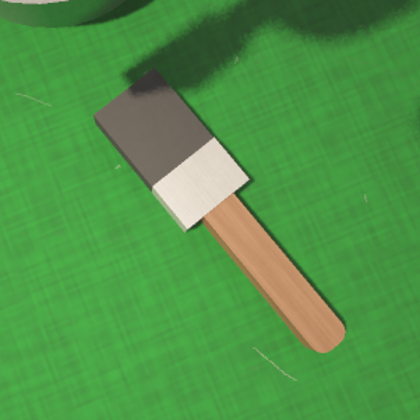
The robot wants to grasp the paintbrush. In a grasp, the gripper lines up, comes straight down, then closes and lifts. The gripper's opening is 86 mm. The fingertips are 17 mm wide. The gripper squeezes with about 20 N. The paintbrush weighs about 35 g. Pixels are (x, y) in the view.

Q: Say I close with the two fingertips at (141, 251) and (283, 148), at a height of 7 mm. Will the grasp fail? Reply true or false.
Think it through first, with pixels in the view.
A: Way in: clear.
The fingers overlap it by 6 mm from their tips.
Width at the pads: 37 mm
Once gripped, the pads press on it head-on.
Weight: about 35 g
Center of mass: (210, 200), 1 mm horizontally from the middle of where it's gripped
The pads can hold that.
Answer: false
